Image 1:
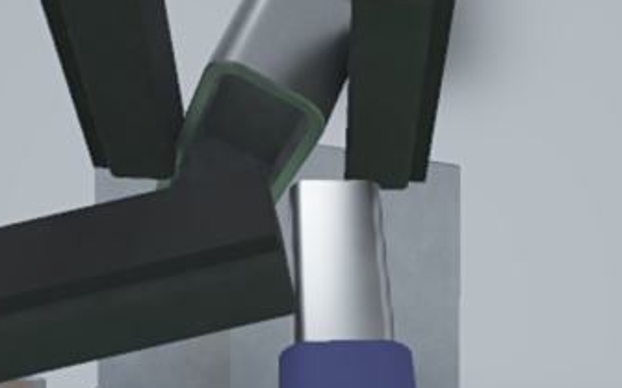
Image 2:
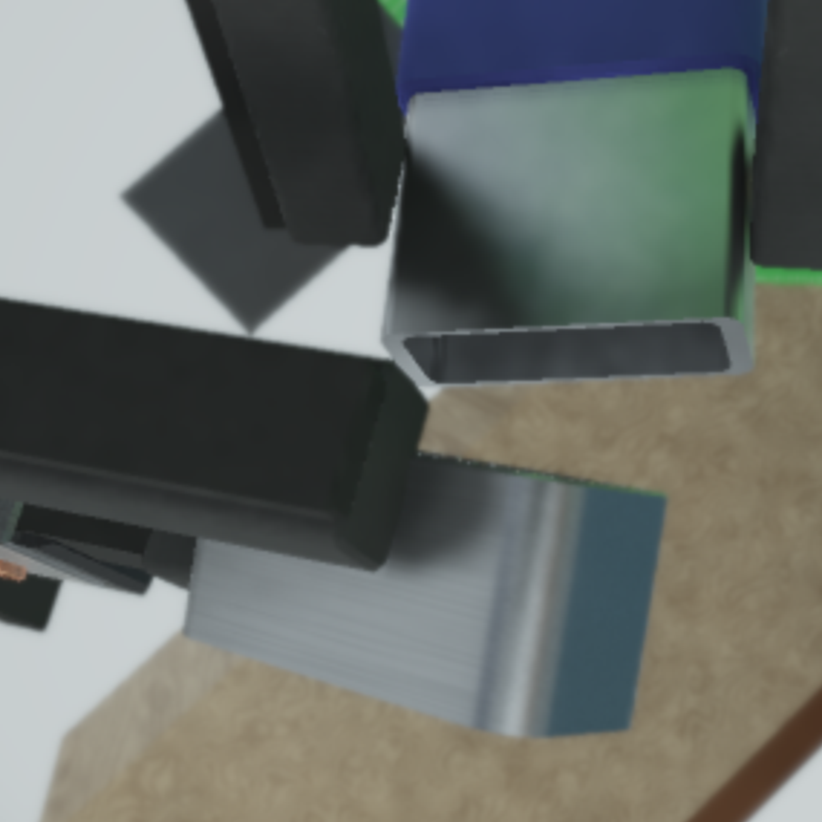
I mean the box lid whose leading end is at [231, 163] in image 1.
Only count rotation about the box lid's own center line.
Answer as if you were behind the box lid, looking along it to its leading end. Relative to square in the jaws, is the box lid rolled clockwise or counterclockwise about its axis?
counterclockwise
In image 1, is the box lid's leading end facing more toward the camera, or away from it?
toward
